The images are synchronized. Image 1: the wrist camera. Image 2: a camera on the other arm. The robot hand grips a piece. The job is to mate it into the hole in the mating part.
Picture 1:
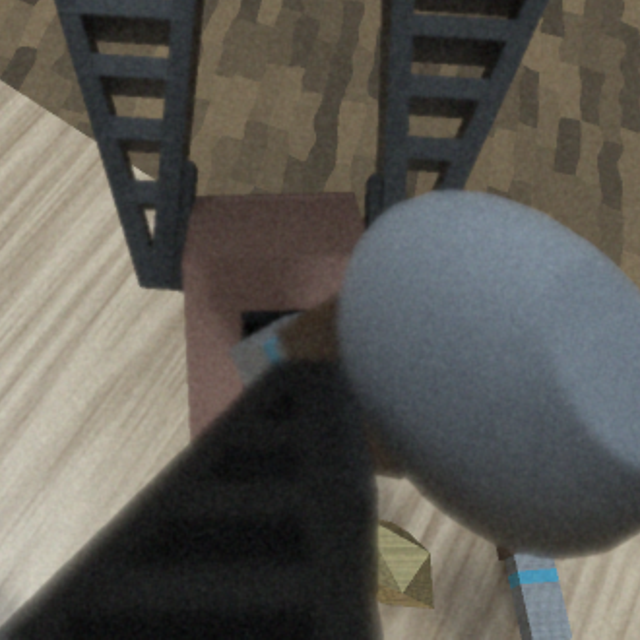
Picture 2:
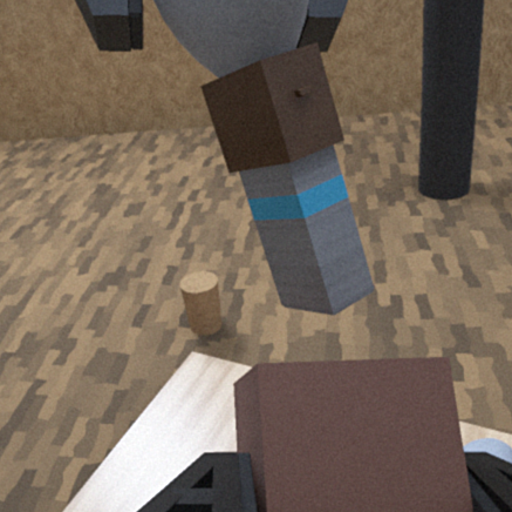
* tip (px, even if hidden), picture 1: (277, 377)
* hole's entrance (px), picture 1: (280, 357)
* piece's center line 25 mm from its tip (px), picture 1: (364, 373)
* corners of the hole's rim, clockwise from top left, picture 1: (240, 311), (317, 309), (318, 403), (243, 405)
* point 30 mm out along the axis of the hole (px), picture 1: (287, 508)
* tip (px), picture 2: (327, 300)
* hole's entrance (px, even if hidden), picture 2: (326, 371)
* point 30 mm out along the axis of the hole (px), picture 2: (306, 173)
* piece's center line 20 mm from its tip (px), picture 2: (285, 163)
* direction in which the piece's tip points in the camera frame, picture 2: [0.32, 0.92, 0.21]
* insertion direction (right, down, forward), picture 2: [0.04, 0.96, -0.29]
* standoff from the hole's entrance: 9.6 mm
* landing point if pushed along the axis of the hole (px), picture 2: (334, 369)
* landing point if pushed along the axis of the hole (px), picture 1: (275, 338)
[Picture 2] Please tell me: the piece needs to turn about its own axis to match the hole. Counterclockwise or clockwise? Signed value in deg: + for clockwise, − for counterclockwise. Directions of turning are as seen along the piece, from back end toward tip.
22.7
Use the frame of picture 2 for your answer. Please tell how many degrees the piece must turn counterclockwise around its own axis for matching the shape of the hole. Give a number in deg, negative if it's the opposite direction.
-22.7
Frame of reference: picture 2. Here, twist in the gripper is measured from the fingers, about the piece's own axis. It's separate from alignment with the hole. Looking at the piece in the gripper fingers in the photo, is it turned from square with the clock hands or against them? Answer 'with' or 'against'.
against
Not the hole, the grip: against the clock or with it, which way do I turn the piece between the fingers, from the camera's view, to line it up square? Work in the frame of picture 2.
with
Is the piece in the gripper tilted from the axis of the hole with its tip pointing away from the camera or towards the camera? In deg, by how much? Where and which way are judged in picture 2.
31.9 deg away
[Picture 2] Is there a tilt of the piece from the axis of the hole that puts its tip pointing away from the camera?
yes
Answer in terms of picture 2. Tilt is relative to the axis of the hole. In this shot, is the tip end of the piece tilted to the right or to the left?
It's tilted to the right.
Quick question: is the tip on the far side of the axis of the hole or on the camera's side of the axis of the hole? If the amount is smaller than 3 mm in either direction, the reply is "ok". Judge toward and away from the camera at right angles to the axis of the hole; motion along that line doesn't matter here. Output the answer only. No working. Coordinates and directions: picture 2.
ok
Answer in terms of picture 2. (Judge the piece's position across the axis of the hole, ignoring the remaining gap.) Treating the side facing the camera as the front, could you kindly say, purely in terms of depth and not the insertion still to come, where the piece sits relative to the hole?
In front of it
